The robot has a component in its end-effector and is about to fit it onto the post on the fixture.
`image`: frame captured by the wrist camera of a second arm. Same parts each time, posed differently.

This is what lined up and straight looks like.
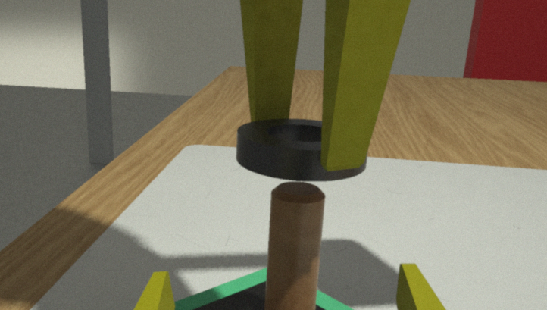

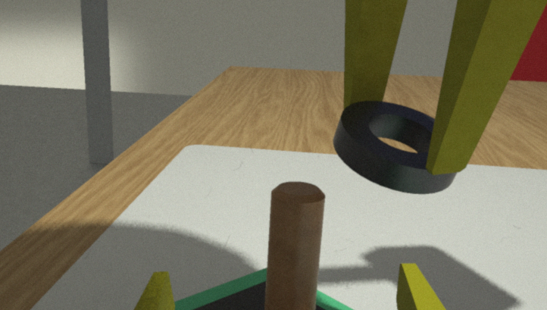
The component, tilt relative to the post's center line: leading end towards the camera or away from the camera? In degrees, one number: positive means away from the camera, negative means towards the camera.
+15.3
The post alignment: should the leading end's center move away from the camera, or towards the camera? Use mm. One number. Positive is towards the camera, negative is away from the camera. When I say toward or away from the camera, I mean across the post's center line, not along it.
+14.6
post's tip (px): x=298, y=188
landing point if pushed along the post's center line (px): x=389, y=182

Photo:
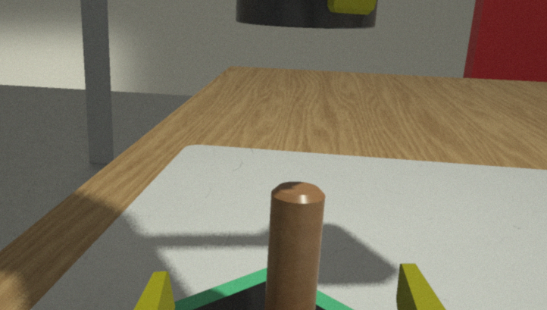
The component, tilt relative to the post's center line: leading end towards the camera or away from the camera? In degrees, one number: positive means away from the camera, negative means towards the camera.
0.0
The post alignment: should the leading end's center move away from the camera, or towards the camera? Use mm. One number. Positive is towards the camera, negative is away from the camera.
+1.9
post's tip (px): x=298, y=188
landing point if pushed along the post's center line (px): x=293, y=185

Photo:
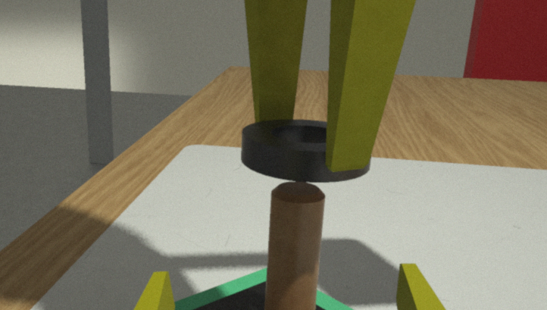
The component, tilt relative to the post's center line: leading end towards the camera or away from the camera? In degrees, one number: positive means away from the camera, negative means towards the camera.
+0.3
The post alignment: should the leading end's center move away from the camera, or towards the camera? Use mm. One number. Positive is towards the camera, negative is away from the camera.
+1.3
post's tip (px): x=298, y=188
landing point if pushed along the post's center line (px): x=302, y=187

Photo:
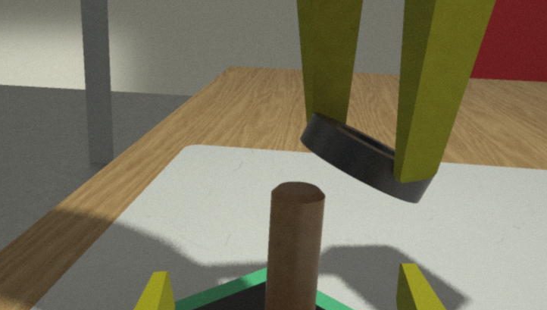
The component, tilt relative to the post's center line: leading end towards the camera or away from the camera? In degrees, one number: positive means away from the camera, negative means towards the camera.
-7.4
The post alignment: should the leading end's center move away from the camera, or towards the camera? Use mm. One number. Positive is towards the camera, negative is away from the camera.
-2.2
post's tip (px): x=298, y=188
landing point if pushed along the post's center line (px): x=355, y=195

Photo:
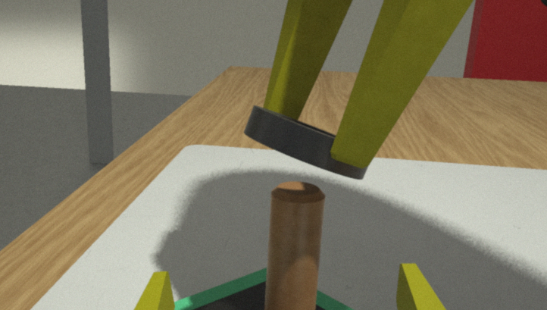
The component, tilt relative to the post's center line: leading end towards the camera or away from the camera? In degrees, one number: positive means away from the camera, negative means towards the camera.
-10.6
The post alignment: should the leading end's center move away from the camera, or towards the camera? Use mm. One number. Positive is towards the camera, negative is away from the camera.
+3.0
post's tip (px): x=298, y=188
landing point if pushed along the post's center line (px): x=300, y=185

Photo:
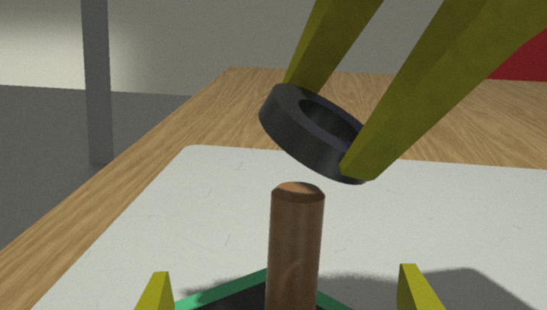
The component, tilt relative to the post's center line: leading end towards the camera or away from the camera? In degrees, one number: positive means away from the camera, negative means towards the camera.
+7.5
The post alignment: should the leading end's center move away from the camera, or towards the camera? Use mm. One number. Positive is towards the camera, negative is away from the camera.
+3.2
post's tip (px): x=298, y=188
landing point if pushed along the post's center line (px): x=310, y=185

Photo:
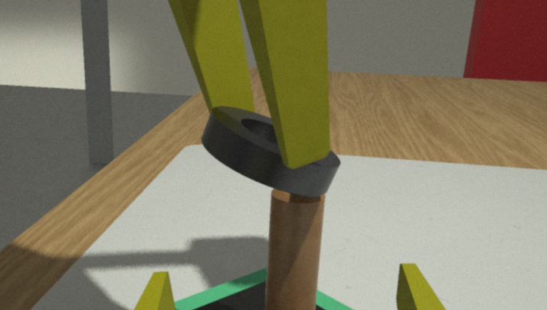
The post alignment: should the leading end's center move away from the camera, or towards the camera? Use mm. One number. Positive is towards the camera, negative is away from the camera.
-10.6
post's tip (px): x=298, y=188
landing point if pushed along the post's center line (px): x=262, y=197
